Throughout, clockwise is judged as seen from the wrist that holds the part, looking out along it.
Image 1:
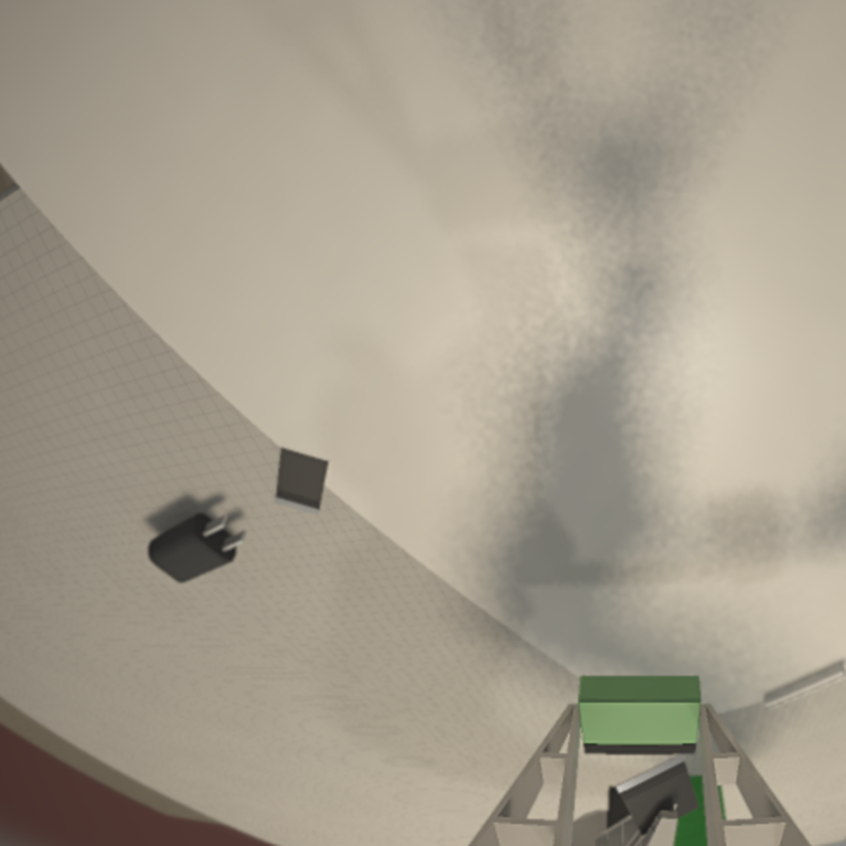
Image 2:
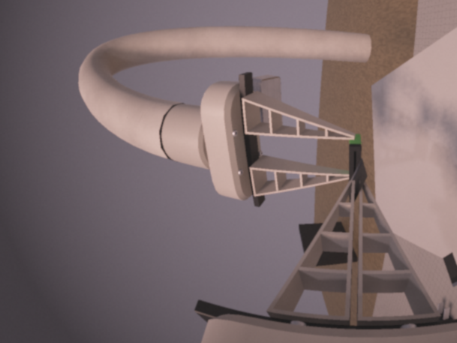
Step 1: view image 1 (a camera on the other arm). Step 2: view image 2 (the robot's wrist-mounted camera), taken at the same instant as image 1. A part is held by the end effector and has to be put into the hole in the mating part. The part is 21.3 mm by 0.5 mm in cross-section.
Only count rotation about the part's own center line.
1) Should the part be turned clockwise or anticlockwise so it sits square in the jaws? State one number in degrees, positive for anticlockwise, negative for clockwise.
23

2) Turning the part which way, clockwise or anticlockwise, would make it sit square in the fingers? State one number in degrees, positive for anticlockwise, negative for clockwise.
23
